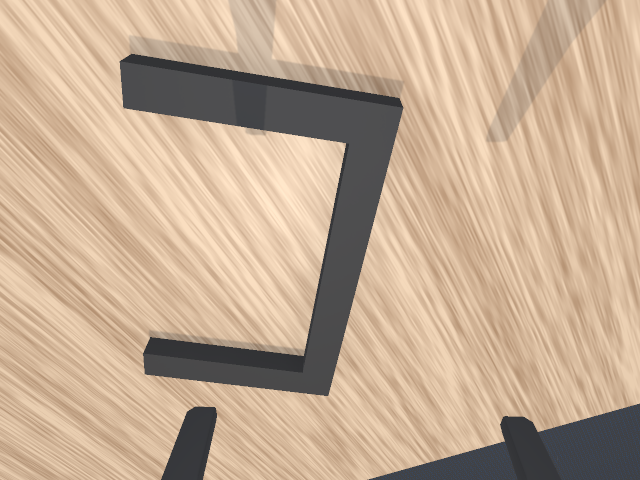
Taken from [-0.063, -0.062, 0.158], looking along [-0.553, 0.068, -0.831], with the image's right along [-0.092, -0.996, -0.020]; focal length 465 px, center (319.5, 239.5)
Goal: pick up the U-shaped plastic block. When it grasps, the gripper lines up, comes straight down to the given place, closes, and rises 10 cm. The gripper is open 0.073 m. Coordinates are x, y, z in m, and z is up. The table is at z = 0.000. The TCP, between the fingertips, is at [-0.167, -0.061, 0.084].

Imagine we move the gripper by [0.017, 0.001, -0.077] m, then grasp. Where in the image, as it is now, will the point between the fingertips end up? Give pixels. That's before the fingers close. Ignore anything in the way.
[343, 208]

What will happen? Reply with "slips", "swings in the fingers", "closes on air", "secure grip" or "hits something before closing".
secure grip
